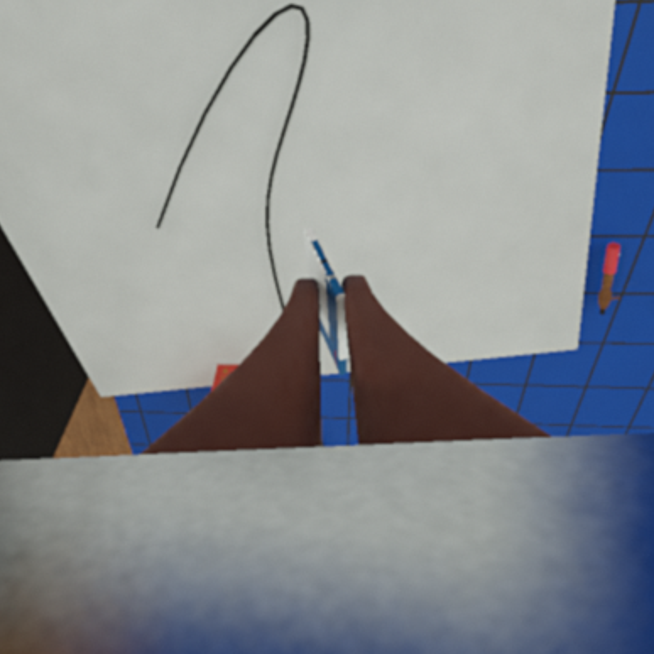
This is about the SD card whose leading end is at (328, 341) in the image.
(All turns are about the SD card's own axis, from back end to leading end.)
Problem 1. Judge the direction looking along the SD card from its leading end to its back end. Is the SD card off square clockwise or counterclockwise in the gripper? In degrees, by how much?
17 deg clockwise

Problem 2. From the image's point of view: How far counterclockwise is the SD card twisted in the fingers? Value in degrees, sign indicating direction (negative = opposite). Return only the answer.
17

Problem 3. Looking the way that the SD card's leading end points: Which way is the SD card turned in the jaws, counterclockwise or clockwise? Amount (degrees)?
17 deg counterclockwise

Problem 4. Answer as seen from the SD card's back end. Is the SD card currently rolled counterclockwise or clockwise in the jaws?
counterclockwise
